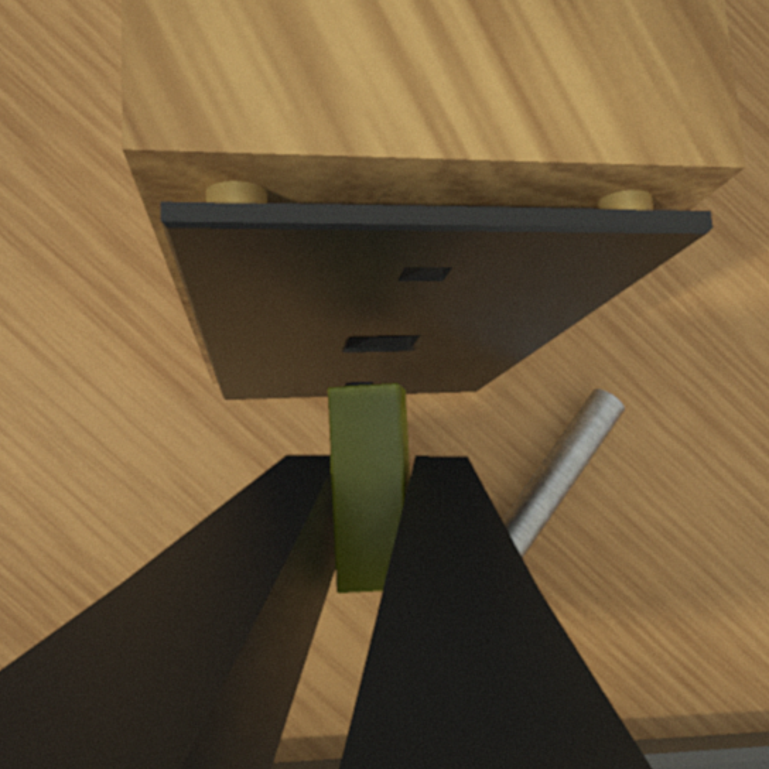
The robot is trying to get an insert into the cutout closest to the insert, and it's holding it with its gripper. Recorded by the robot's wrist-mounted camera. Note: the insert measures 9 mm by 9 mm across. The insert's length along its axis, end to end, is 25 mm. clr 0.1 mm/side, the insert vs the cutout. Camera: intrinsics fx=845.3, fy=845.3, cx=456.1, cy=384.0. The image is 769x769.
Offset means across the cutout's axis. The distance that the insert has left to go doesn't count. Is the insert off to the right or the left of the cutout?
It's off to the left.
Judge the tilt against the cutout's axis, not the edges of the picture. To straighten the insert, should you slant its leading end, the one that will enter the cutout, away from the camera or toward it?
away
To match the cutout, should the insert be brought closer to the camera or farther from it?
Farther
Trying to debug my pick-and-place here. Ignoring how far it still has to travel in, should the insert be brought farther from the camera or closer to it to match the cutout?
Farther
